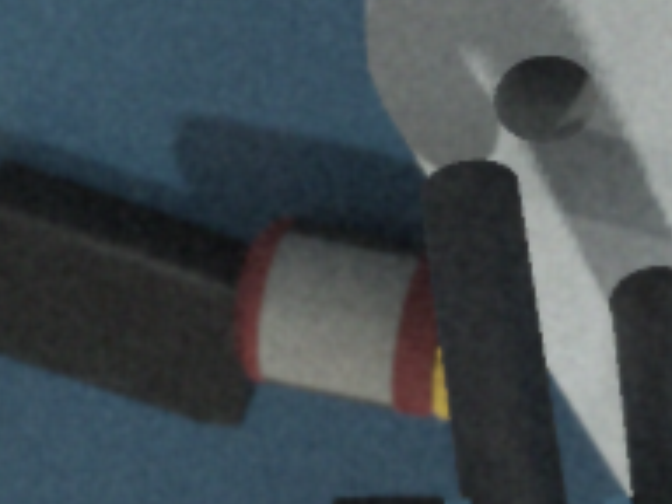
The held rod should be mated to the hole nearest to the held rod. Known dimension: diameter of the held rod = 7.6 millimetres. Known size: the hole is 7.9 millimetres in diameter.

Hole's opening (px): (545, 100)
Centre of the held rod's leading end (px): (469, 187)
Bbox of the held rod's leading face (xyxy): [419, 159, 518, 213]
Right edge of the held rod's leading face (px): (518, 181)
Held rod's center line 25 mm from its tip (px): (511, 488)
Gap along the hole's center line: 4.0 mm
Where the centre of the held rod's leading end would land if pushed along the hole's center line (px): (468, 155)
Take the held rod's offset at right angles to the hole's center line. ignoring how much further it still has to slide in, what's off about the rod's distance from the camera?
it's too far
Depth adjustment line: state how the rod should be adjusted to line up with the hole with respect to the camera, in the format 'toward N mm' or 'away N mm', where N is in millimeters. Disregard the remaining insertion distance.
toward 4.7 mm
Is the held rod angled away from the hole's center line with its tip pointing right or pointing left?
Left
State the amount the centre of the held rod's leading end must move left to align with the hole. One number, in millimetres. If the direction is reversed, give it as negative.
-6.2
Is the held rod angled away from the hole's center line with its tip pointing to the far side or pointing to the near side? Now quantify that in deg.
Near side, 21.2°
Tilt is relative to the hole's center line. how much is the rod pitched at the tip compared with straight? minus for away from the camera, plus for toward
+21.2°
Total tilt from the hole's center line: 21.6°
